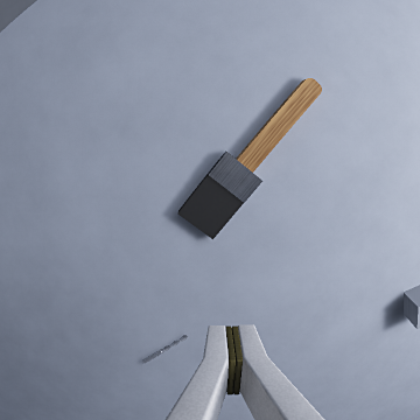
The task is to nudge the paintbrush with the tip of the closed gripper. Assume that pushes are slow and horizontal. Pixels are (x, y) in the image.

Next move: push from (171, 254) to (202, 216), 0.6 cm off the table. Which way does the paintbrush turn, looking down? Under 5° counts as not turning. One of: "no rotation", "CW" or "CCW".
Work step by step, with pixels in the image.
In the image, it goes mostly up.
The center of mass is at (244, 165).
The push's line passes through the center of mass.
Pushing up, through the center of mass, slides it with almost no turn.
Answer: no rotation
